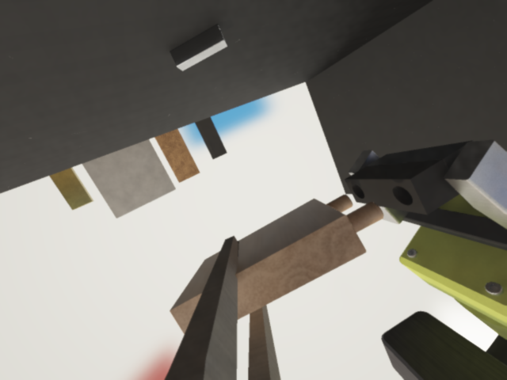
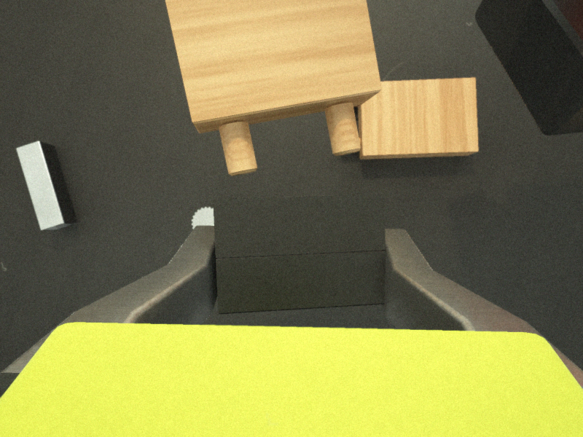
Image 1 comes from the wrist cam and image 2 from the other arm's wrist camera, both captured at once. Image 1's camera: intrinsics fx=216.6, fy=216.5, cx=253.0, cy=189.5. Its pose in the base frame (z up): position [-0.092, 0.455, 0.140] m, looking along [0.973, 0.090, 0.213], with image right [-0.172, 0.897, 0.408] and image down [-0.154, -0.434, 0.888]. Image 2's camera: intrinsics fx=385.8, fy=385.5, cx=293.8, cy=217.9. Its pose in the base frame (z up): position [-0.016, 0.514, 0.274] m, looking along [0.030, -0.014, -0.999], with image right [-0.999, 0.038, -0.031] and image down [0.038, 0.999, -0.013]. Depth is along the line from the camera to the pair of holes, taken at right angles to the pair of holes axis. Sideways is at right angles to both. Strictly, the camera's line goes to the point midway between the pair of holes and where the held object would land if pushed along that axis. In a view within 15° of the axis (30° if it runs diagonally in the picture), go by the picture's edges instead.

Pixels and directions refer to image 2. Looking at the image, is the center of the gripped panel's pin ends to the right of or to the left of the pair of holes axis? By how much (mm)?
0 mm
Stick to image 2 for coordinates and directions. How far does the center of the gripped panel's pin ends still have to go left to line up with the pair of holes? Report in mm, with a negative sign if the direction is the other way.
0
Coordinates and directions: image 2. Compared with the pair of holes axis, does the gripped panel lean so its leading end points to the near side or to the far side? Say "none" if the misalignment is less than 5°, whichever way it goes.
none
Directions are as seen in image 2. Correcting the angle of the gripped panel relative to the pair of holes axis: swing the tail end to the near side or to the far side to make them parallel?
far side
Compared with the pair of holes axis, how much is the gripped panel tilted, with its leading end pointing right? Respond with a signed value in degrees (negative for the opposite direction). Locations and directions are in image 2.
9
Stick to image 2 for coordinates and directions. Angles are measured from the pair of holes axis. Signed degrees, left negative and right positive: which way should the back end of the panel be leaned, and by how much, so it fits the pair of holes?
+9°
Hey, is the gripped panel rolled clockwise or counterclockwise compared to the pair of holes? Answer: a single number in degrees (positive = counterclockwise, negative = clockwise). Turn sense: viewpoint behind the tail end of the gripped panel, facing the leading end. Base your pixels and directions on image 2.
3
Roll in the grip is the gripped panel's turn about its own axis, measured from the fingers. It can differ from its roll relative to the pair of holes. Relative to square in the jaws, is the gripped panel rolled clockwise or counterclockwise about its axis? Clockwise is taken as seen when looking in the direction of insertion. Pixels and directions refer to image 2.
counterclockwise
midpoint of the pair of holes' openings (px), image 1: (377, 193)
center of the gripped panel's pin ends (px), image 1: (361, 203)
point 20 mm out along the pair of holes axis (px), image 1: (336, 218)
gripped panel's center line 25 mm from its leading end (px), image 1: (306, 233)
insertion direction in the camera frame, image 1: [0.86, -0.50, 0.08]
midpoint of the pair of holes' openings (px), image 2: (297, 196)
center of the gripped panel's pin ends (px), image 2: (296, 163)
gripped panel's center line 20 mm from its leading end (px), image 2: (279, 79)
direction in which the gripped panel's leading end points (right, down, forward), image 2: [0.20, 0.98, 0.09]
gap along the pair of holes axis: 8 mm
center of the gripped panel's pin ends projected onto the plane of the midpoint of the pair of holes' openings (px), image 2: (297, 196)
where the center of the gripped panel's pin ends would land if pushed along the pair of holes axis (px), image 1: (377, 194)
